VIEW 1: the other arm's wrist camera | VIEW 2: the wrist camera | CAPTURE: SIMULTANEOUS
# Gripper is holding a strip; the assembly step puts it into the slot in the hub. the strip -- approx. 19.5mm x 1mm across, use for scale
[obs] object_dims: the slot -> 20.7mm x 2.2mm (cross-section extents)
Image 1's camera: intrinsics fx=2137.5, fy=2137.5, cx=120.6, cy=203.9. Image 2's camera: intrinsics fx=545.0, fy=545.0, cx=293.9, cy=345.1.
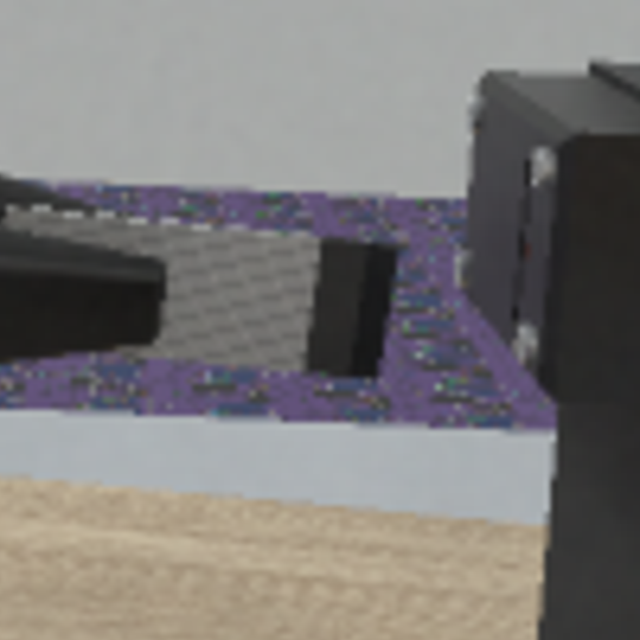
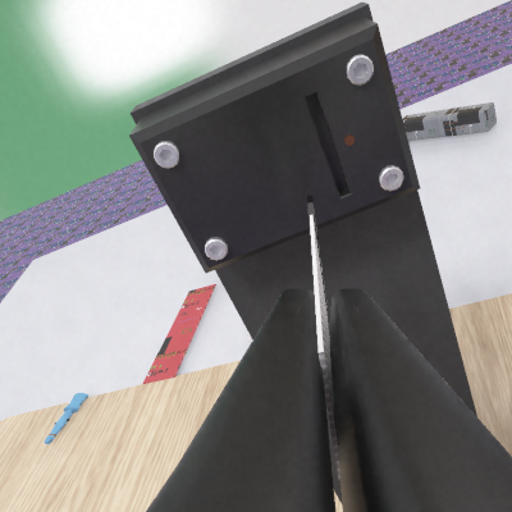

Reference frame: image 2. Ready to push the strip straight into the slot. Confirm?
Not yet. Tilt the strip's back end 3° to the right and 3° further from the camera, pivoting on its tip. Twist it 13° anticlockwise, as seen from its back end. Move the strip 8.1 mm to the right and 12.0 mm nearer to the camera. Then push it straight in.
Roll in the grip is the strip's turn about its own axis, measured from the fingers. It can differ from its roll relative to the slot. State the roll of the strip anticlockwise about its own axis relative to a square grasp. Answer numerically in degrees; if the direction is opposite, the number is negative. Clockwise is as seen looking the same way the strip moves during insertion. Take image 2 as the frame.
9
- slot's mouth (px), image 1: [521, 243]
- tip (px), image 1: [389, 313]
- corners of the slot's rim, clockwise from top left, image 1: [526, 160], [531, 163], [516, 326], [512, 322]
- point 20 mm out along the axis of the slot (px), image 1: [362, 237]
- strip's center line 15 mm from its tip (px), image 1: [273, 301]
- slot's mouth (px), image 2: [329, 148]
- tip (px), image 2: [316, 244]
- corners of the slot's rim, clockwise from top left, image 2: [305, 98], [316, 93], [350, 193], [340, 197]
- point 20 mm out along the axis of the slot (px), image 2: [344, 181]
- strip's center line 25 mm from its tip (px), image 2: [322, 310]
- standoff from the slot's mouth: 14.4 mm
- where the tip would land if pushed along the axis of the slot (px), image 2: [309, 216]
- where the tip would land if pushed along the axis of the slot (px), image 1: [499, 316]
